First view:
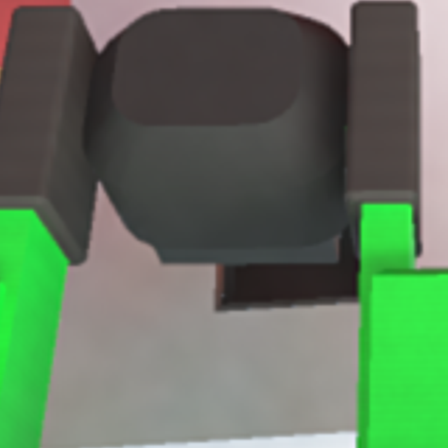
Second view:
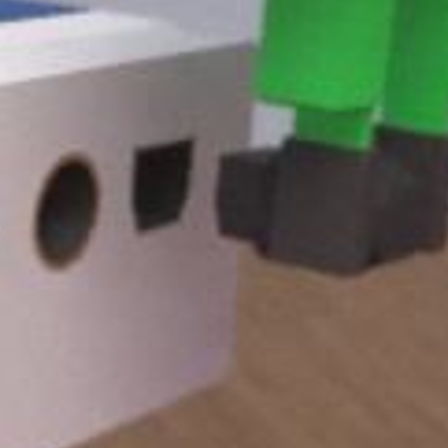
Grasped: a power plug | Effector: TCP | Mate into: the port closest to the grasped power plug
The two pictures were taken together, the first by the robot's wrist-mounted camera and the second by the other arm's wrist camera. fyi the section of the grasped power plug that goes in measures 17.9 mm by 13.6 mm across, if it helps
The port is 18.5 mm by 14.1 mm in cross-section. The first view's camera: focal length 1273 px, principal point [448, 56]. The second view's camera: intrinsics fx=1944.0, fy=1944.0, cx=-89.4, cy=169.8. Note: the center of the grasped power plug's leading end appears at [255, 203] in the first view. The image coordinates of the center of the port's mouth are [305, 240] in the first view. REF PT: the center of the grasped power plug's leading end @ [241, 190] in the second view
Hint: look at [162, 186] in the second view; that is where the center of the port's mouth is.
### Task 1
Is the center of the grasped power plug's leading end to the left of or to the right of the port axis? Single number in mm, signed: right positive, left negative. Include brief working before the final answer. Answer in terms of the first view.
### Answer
Tip at [255, 203], port at [305, 240]
Gap along the axis ≈ 12.5 mm
Pushed straight in, it lands at [270, 250]
Its miss has a component of 35.9 px left
Scale that way ≈ 8.98 px/mm
Offset = 35.9 / 8.98 = 4.0 mm
Answer: -4.0
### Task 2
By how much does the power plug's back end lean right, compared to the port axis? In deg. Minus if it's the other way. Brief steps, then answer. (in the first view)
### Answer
Tip at [255, 203]
20 mm back along its center line: [224, 111]
If it were straight, that would be at [224, 110]
The difference has a component of 0.2 px left
At about 11.19 px/mm, that's 0.2 / 11.19 = 0.0 mm
Its back end leans asin(0.0 / 20) = 0° that way
Answer: 0
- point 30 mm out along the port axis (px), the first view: [270, 112]
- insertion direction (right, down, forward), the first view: [0.01, 0.52, 0.85]
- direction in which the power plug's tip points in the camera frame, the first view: [0.01, 0.52, 0.85]
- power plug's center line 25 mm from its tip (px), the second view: [384, 219]
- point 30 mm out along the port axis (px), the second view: [328, 220]
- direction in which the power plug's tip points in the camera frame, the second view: [-0.78, -0.17, 0.60]
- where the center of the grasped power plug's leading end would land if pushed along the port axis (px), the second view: [174, 177]
